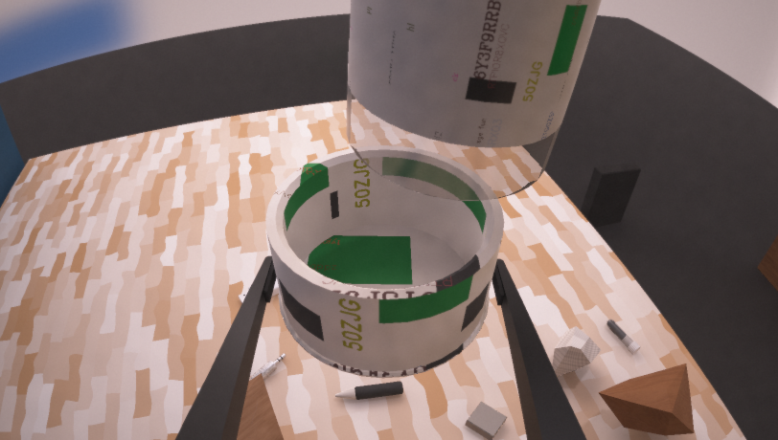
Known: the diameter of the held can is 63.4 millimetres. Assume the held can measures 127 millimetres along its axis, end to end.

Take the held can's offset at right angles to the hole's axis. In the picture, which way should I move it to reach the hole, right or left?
left

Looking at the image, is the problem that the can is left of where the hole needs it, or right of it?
It's right of it.

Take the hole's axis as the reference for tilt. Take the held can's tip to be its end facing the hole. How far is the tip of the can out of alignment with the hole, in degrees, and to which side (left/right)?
4 degrees, left

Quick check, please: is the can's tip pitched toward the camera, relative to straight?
No

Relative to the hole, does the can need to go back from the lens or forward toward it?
Forward toward the lens, 11.4 mm.
